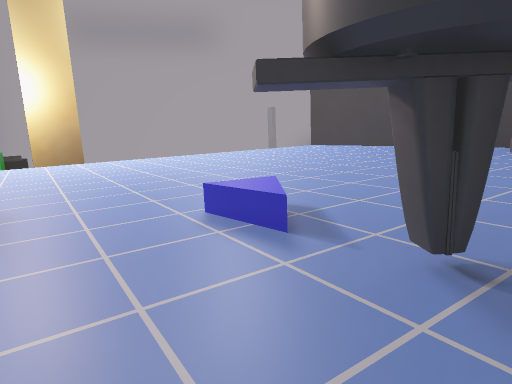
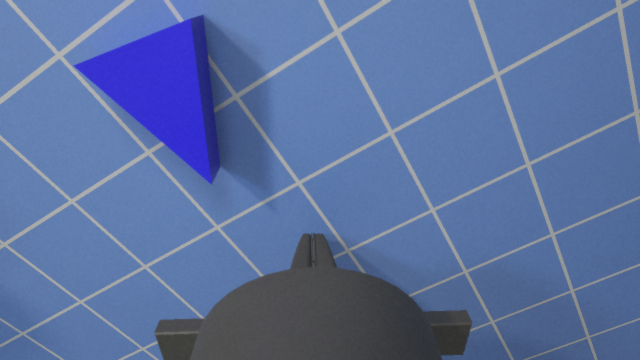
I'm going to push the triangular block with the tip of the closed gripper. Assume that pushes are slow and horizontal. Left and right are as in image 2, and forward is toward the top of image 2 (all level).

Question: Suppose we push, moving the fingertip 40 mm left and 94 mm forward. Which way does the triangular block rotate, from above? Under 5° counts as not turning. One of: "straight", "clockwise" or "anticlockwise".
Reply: anticlockwise

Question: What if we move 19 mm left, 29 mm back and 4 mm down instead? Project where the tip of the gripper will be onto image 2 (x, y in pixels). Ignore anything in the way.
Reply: (275, 285)

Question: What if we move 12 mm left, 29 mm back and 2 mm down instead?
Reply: (289, 287)

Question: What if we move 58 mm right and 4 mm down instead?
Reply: (433, 236)
